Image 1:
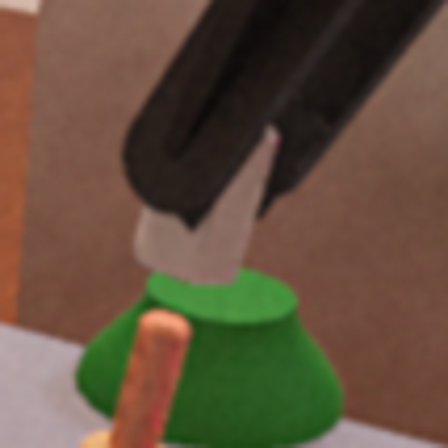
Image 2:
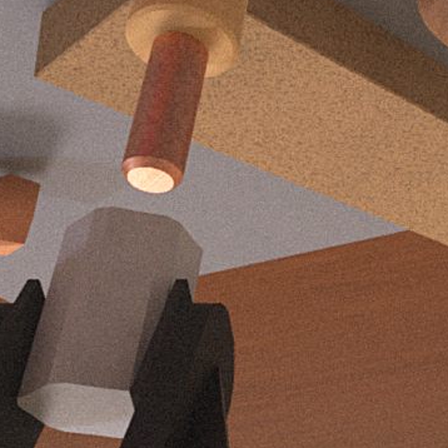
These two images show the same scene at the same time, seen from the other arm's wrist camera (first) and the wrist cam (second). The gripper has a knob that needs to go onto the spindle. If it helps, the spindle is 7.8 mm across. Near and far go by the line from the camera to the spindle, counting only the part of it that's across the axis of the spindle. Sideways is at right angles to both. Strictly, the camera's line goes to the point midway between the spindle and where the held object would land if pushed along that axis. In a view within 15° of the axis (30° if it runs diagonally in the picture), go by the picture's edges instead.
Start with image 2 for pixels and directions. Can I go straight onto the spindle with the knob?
Yes. It's lined up and straight, so push it straight on.
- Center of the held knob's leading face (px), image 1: (183, 263)
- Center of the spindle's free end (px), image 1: (167, 319)
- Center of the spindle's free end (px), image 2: (150, 180)
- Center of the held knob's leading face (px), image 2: (136, 240)
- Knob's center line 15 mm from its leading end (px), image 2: (109, 352)
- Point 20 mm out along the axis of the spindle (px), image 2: (118, 320)
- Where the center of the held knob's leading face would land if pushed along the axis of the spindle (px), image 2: (150, 179)
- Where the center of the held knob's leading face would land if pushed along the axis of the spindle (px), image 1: (168, 320)
